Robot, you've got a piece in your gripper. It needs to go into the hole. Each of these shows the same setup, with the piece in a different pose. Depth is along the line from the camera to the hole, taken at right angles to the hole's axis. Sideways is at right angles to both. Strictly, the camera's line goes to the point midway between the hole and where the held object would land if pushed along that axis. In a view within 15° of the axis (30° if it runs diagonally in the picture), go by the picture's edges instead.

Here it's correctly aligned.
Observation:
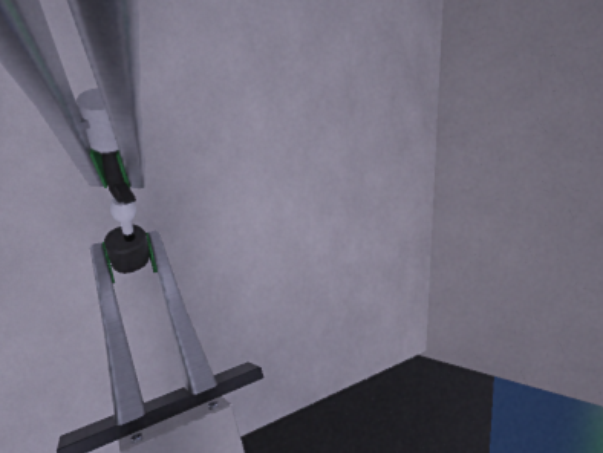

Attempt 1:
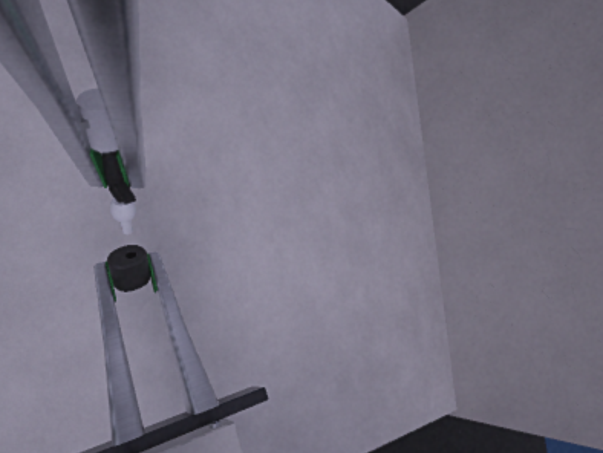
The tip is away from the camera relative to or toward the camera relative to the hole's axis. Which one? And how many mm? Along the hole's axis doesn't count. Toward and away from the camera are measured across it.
2.9 mm toward
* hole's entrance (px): (130, 254)
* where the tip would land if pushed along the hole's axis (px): (133, 258)

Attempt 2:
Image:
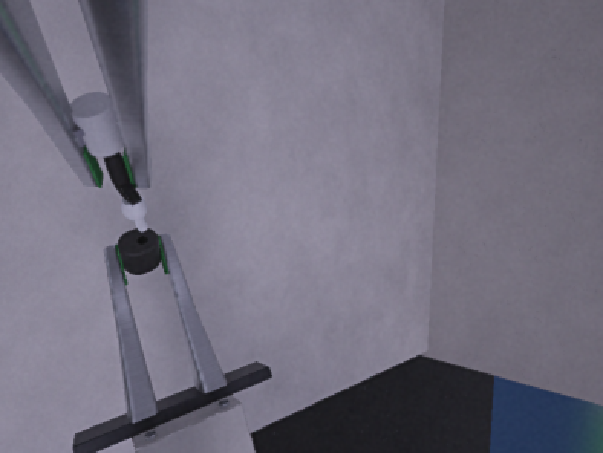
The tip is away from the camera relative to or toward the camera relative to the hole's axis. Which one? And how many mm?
0.2 mm away
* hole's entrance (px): (142, 239)
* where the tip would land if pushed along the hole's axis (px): (144, 239)

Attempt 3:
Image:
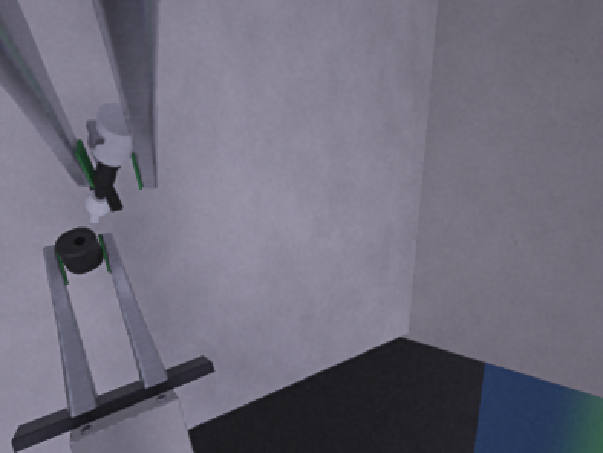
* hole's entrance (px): (79, 240)
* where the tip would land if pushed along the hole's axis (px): (100, 235)

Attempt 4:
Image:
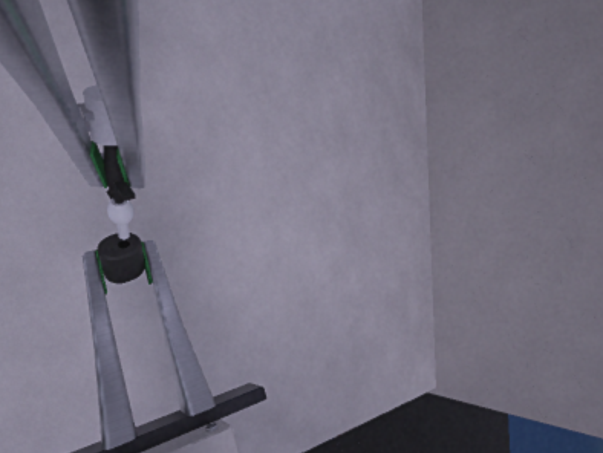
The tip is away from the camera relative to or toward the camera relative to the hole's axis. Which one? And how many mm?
2.3 mm away
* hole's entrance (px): (123, 243)
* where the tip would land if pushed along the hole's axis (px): (124, 240)

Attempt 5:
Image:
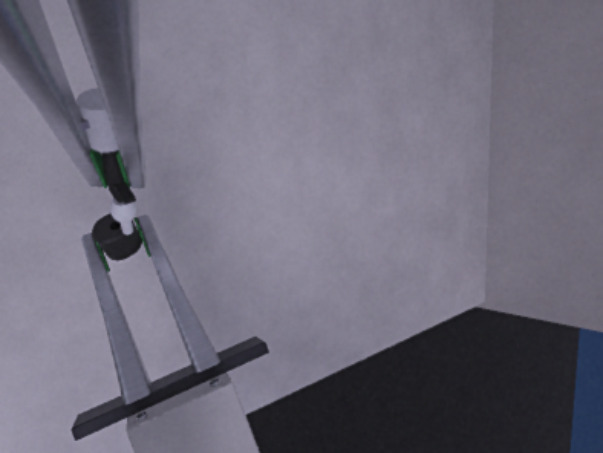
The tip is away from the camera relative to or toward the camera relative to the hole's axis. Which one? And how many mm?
6.7 mm toward
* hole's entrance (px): (115, 225)
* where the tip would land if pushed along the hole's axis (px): (128, 231)

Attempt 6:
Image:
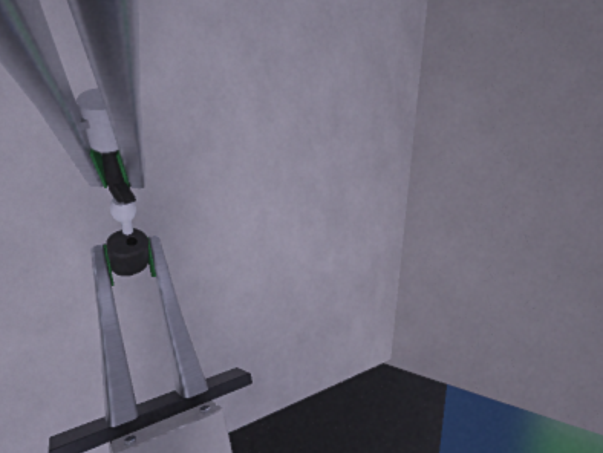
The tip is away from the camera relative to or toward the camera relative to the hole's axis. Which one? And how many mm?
0.6 mm away
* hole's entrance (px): (131, 241)
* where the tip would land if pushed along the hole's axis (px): (128, 240)

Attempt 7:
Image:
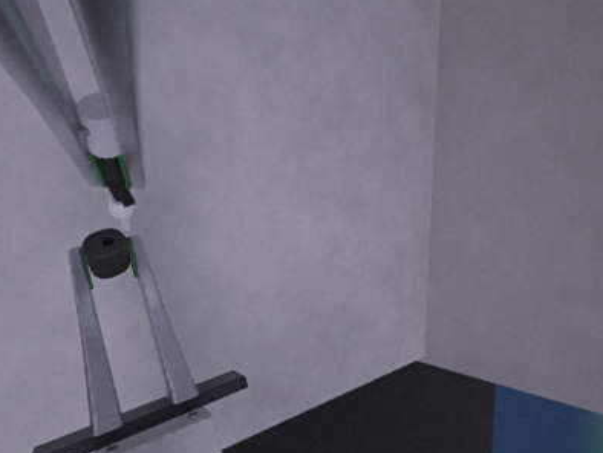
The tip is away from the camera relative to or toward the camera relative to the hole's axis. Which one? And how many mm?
4.0 mm away
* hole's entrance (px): (108, 241)
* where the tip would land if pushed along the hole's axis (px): (126, 230)
